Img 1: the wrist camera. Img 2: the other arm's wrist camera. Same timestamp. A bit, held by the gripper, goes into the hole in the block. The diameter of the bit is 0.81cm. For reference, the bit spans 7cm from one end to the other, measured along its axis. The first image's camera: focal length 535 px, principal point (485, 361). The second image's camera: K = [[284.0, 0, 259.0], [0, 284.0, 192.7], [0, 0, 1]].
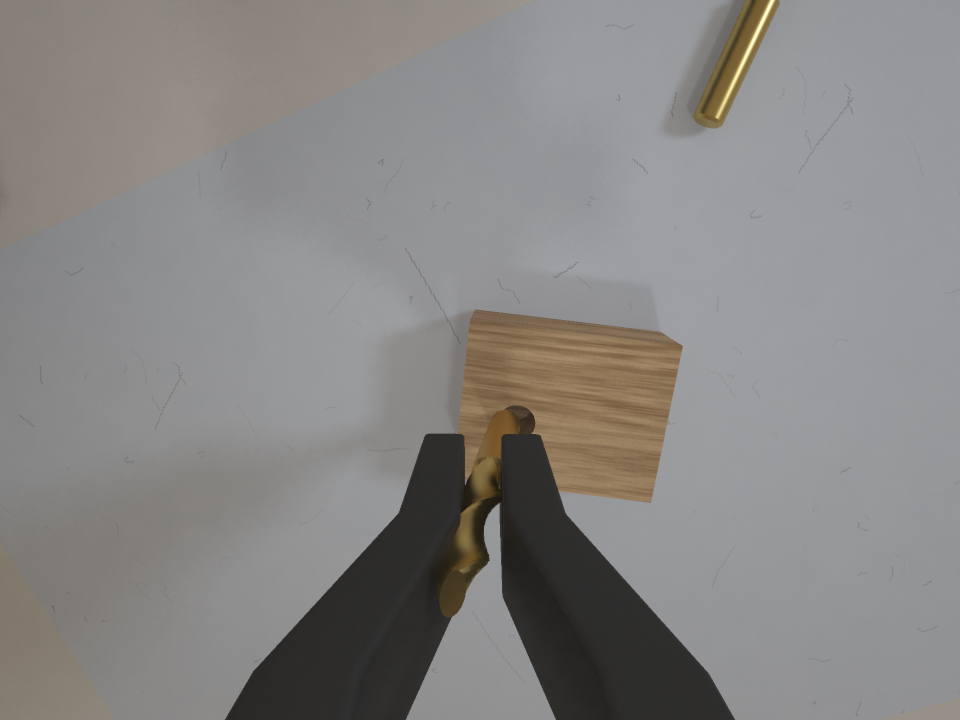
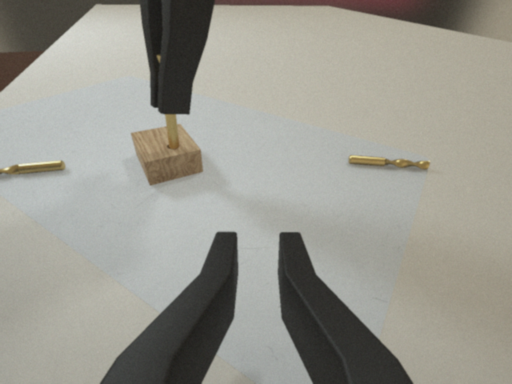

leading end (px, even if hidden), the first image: (505, 423)
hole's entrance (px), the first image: (516, 423)
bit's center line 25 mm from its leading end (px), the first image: (493, 462)
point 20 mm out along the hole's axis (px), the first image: (517, 452)
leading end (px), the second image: (174, 147)
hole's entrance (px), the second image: (173, 146)
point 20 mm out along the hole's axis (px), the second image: (169, 123)
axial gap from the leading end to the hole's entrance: 0.5 mm
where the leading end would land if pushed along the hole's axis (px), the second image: (174, 147)
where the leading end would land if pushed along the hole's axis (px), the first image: (505, 422)
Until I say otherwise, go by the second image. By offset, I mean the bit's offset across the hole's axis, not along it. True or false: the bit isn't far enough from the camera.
True
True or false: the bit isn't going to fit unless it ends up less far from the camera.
False
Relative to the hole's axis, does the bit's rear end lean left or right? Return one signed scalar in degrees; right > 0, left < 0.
+2
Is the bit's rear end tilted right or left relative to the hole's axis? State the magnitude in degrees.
right, 2°
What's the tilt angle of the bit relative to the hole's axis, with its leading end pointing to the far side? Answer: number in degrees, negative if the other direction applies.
+5
